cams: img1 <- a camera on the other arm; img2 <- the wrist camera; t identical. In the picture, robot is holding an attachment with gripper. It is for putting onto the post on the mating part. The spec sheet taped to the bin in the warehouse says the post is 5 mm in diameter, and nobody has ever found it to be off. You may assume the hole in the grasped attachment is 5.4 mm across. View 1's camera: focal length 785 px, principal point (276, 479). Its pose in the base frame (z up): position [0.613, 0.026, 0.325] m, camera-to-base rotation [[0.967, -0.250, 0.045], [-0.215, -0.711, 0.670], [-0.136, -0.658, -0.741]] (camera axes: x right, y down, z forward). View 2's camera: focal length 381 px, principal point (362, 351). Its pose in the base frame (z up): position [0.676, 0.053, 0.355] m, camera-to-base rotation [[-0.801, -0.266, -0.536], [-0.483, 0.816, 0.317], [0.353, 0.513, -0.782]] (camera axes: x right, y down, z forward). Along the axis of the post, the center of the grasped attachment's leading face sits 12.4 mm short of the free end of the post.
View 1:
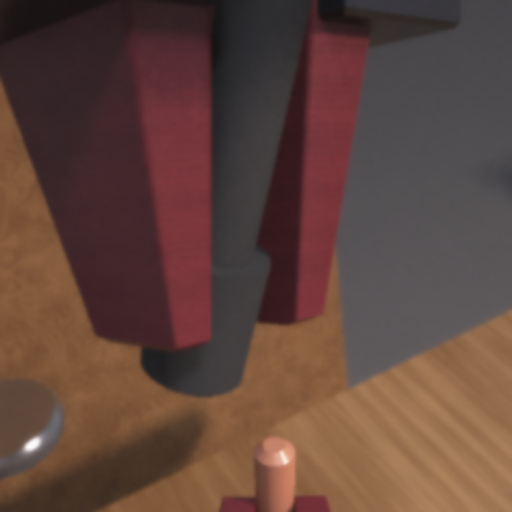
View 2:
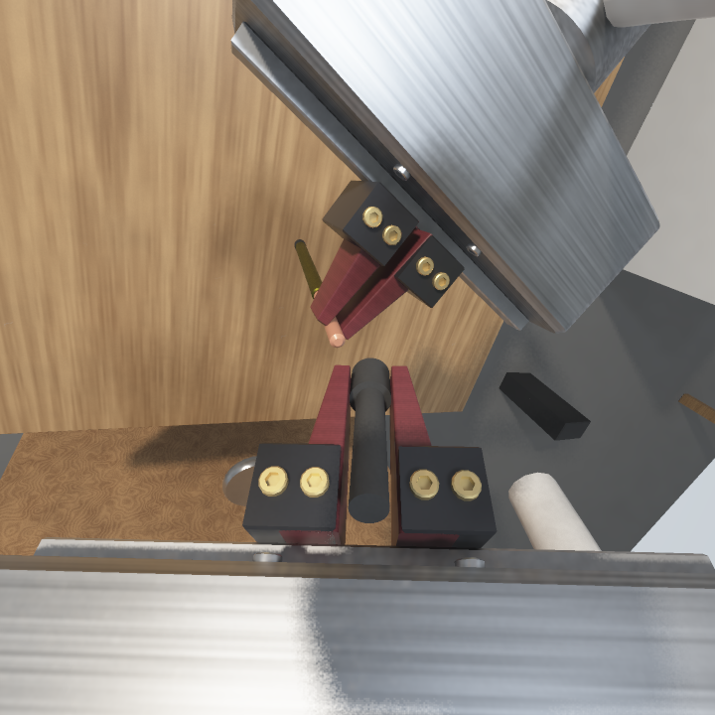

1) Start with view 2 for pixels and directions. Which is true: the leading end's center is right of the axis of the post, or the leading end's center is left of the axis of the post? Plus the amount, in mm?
Right, 5.2 mm

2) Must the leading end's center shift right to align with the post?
No

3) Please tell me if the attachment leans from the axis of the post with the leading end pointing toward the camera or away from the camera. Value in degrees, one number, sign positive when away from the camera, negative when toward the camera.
9

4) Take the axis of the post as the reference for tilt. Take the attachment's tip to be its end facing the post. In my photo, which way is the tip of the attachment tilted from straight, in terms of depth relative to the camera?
Away from the camera

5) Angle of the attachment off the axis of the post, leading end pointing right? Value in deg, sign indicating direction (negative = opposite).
13

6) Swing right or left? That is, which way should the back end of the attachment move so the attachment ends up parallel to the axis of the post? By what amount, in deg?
Right, 13 degrees

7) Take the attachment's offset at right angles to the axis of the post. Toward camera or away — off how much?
7.3 mm away from the camera.

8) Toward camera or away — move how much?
7.3 mm toward the camera.

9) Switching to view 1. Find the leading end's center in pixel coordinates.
(191, 368)

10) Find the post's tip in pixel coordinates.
(274, 444)

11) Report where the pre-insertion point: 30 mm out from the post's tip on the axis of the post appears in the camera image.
(272, 211)

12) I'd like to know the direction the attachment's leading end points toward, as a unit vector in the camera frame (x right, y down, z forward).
[-0.23, 0.76, 0.61]

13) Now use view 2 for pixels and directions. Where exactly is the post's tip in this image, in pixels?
(338, 342)

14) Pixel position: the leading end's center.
(370, 374)

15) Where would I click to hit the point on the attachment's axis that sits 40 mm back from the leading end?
(369, 470)

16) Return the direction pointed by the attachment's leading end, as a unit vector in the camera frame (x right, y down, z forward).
[0.03, -0.43, 0.90]

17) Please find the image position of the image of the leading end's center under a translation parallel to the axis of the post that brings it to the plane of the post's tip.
(360, 354)

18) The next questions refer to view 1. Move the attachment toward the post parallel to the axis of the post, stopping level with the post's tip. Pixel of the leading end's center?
(199, 451)
